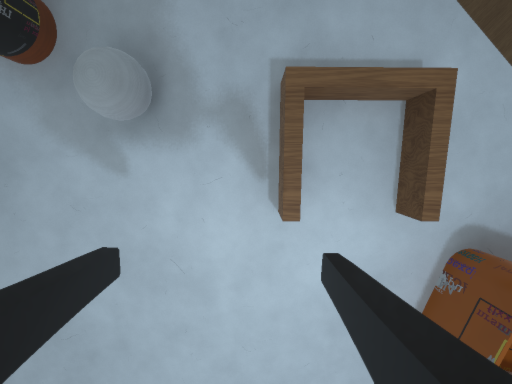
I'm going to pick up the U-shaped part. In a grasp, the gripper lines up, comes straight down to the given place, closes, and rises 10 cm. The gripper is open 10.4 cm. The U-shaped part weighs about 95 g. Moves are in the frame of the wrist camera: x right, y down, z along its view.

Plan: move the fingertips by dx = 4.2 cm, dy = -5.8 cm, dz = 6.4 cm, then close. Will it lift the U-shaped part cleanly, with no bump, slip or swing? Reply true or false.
true

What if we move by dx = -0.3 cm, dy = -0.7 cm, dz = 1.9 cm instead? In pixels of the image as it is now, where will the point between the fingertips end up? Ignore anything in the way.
(220, 242)

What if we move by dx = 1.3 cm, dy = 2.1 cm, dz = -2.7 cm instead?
(243, 339)

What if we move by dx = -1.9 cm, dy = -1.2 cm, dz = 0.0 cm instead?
(184, 240)
